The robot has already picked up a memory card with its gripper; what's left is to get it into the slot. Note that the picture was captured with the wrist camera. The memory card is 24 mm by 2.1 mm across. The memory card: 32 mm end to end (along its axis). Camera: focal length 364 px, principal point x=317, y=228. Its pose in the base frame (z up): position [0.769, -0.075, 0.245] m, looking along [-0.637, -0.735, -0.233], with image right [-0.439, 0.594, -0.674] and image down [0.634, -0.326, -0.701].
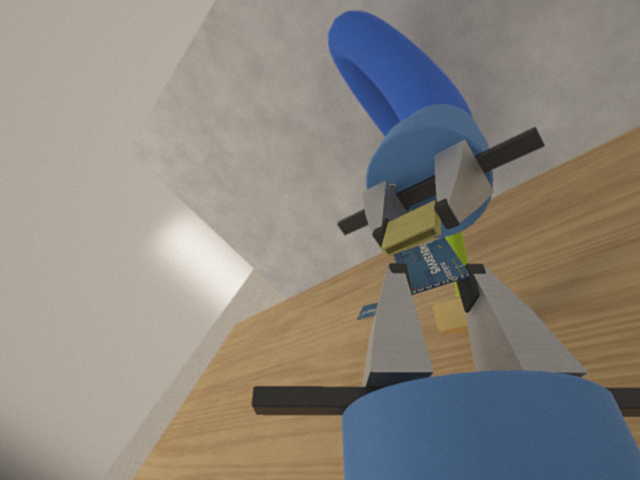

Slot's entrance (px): x=410, y=241
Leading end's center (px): x=418, y=247
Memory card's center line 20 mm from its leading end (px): x=429, y=269
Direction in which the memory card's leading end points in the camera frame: [0.04, -0.40, 0.92]
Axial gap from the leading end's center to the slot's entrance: 3.4 mm
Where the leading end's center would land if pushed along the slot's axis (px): x=419, y=243
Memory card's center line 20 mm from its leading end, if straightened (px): x=416, y=272
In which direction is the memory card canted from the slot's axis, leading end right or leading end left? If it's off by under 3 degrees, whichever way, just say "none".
Left
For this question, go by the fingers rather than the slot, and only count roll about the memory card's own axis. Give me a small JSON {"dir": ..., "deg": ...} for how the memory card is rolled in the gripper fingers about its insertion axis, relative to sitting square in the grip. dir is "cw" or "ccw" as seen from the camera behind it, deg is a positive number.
{"dir": "ccw", "deg": 23}
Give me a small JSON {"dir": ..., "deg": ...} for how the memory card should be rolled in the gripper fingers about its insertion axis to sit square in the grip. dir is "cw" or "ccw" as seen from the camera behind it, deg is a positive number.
{"dir": "cw", "deg": 23}
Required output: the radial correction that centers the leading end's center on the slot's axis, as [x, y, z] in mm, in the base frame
[0.7, -2.9, 3.1]
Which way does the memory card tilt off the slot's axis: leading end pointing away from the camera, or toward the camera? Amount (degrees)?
6 degrees away
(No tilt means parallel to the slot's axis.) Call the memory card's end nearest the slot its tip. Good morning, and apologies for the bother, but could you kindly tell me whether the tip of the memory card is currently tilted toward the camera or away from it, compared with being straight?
Away
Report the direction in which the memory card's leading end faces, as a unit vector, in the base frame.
[-0.85, -0.52, 0.04]
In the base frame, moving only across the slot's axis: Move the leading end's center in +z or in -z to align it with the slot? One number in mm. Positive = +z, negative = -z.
3.1
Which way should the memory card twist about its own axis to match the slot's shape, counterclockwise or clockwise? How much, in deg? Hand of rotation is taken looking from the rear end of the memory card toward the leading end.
13 degrees counterclockwise
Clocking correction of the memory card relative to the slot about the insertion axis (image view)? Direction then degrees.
CCW 13 deg
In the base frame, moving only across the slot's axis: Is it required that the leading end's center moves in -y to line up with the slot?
Yes
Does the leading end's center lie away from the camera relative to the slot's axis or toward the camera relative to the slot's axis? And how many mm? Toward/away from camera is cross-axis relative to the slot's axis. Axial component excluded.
0.3 mm away
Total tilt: 16 degrees
